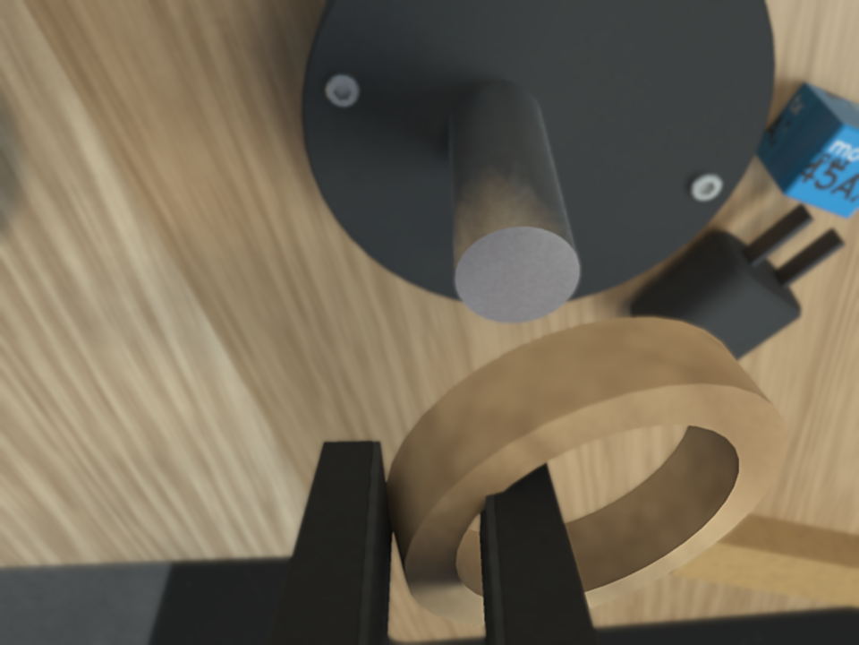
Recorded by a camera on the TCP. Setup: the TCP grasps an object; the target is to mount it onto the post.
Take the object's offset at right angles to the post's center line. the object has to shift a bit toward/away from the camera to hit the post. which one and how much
away, 11.1 mm
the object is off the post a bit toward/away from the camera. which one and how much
toward, 11.1 mm
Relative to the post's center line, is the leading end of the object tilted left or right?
left
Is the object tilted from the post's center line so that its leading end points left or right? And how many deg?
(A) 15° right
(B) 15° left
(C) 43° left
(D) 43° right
B
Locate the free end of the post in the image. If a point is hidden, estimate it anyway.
[517, 277]
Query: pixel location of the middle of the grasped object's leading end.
[564, 454]
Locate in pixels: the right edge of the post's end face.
[579, 267]
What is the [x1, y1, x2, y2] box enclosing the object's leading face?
[384, 315, 734, 556]
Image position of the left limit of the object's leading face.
[391, 517]
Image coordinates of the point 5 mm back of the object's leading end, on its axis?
[586, 498]
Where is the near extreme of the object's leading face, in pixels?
[551, 330]
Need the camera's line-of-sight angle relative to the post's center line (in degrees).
40°
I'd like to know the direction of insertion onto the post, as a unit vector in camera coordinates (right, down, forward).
[0.00, -0.68, 0.73]
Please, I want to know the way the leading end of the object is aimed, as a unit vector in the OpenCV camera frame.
[-0.26, -0.66, 0.71]
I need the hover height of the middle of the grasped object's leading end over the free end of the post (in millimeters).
40.1 mm
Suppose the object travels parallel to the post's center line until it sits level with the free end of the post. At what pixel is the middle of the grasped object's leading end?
[523, 213]
